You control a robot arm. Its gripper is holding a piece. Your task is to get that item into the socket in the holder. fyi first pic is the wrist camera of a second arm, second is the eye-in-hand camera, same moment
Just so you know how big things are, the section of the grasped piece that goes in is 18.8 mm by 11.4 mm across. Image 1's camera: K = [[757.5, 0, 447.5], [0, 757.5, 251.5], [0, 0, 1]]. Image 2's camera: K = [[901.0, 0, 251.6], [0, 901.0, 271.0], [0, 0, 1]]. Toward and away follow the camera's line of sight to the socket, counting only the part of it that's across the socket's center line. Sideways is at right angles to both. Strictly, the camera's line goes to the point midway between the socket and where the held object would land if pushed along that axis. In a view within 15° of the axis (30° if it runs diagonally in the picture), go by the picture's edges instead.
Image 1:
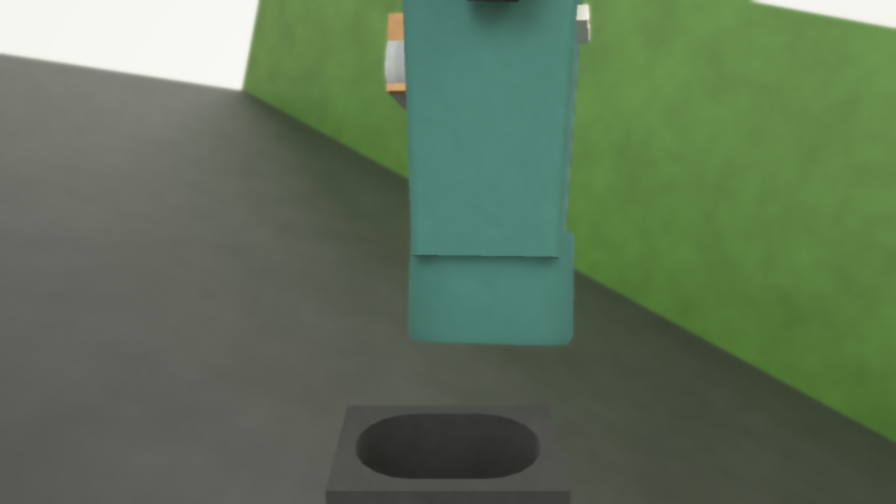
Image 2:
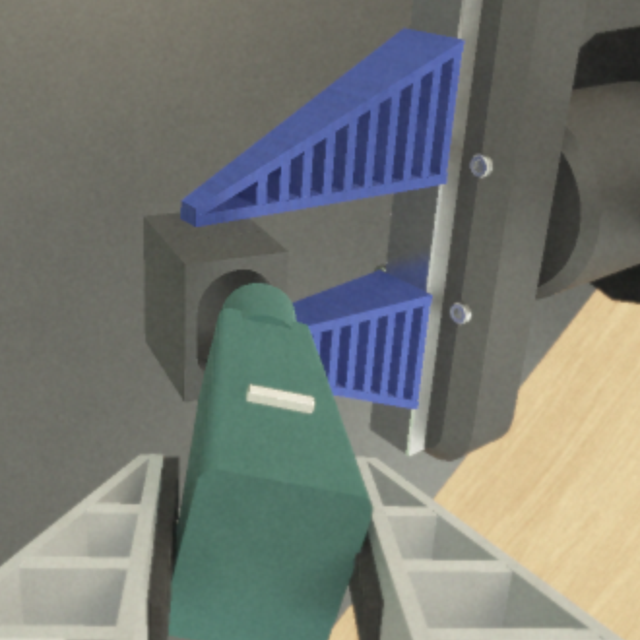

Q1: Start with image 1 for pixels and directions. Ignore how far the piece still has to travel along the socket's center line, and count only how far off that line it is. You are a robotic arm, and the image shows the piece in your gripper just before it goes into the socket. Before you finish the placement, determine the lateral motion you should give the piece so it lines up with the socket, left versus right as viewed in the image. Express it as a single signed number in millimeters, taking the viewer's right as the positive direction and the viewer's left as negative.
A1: -4.6 mm

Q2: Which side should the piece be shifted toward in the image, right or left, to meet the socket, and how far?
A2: Left, 4.6 mm

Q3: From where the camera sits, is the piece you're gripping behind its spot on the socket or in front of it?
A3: Behind

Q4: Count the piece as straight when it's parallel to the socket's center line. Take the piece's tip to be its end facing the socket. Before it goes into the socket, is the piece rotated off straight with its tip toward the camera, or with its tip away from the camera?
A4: It's rotated with its tip toward the camera.

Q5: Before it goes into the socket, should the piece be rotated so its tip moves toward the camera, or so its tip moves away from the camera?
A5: It should be rotated so its tip moves away from the camera.

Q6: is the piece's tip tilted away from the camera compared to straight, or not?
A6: no
